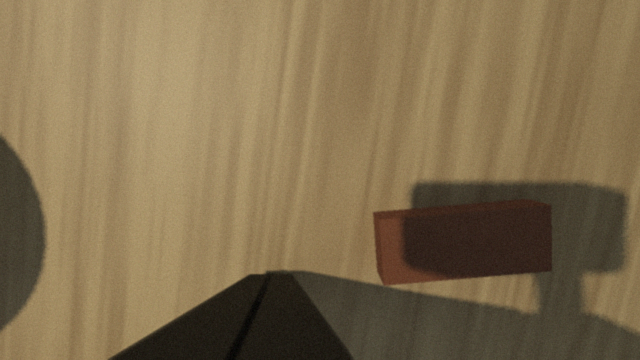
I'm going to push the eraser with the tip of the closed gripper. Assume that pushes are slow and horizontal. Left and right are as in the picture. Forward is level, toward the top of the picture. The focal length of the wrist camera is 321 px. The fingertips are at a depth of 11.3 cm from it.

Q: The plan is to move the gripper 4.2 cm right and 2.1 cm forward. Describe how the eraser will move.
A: It slides, and turns clockwise by about 10° (seen from above).

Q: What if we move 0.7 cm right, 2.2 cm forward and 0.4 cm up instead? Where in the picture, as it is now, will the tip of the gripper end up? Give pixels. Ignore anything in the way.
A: (291, 227)

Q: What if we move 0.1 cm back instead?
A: (271, 288)

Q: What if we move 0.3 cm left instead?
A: (262, 286)

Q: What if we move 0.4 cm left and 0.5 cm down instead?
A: (263, 280)
